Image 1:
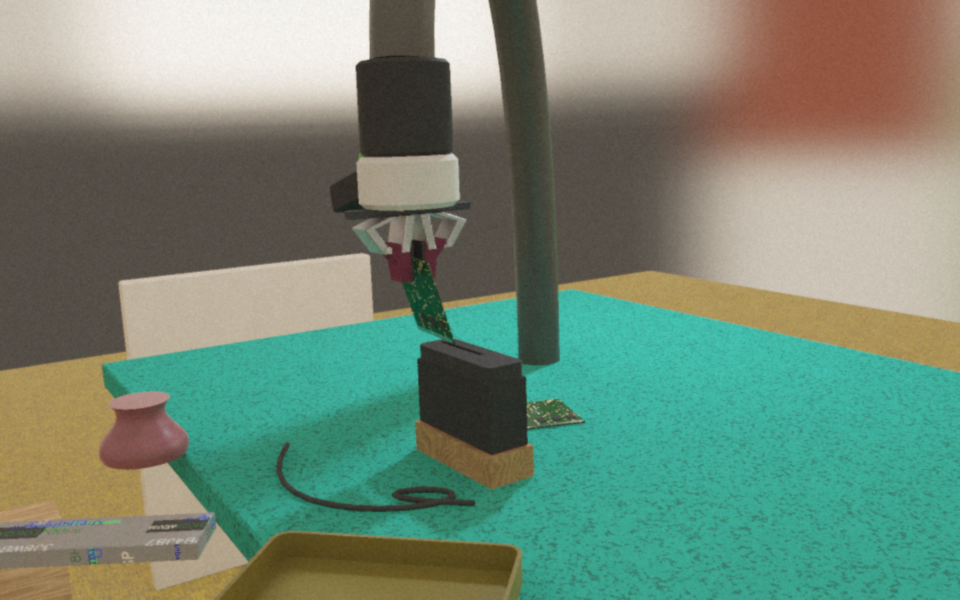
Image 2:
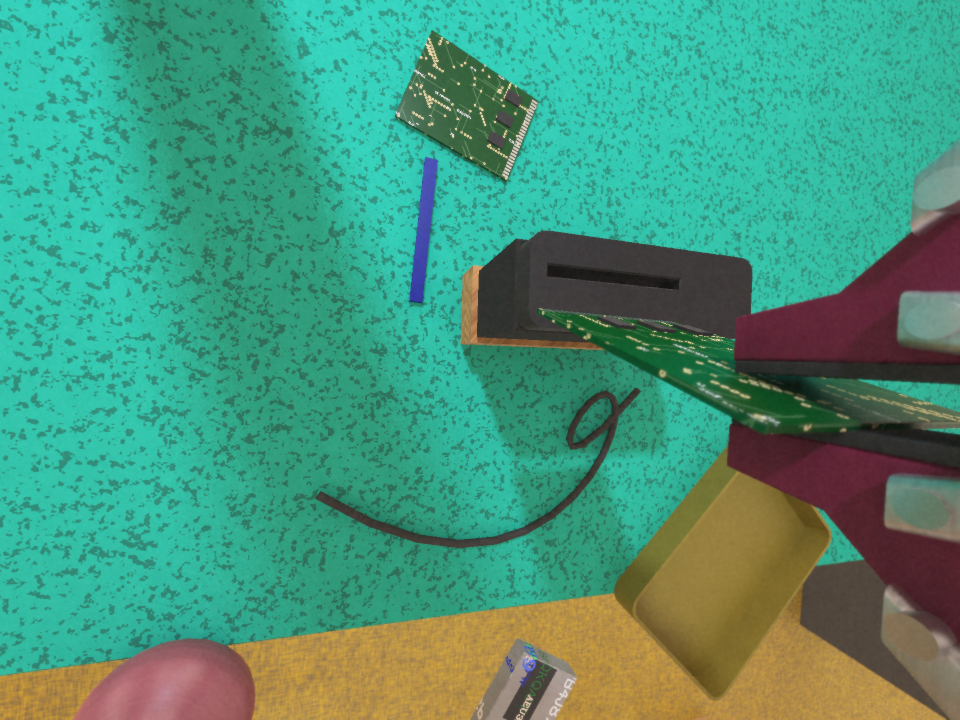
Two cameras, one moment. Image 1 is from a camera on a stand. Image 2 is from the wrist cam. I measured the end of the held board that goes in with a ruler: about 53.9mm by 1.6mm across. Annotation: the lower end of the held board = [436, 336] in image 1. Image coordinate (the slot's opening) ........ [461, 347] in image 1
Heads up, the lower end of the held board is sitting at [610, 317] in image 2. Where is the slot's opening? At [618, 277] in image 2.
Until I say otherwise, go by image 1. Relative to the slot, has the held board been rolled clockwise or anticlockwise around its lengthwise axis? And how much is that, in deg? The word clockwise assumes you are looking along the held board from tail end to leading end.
clockwise, 1 deg
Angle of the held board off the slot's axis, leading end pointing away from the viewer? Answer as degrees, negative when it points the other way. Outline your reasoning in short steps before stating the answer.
If it were straight, the held board would be seen about 77° from end-on
It's seen about 66° from end-on
Its tail end leans 77 - 66 = 11° toward the viewer, so its leading end points away from the viewer
So: 11
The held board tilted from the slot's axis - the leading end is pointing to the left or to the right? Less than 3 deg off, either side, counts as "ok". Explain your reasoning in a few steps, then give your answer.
Leading end at [436, 336]
50 mm back along its center line: [416, 280]
If it were straight, that would be at [433, 273]
The difference has a component of 16.9 px to the left
At about 1.3 px/mm, that's 16.9 / 1.3 = 13.0 mm
Its tail end leans asin(13.0 / 50) = 15° that way, so its leading end points to the right
So: right
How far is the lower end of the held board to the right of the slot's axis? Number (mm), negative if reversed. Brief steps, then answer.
Leading end at [436, 336], slot at [461, 347]
Gap along the axis ≈ 10.3 mm
Pushed straight in, it lands at [437, 348]
Its miss has a component of 24.2 px to the left
Scale that way ≈ 1.26 px/mm
Offset = 24.2 / 1.26 = 19.2 mm
So: -19.2
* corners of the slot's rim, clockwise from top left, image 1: [440, 341], [444, 340], [483, 354], [479, 354]
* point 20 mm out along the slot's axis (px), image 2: [660, 264]
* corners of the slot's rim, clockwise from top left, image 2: [548, 264], [680, 279], [680, 289], [548, 275]
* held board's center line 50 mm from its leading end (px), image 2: [761, 376]
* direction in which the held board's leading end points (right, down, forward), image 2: [-0.28, -0.36, 0.89]
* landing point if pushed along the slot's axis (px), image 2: [592, 320]
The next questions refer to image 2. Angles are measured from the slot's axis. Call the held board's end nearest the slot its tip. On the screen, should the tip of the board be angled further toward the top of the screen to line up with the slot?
No
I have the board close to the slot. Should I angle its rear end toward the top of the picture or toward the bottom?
Top
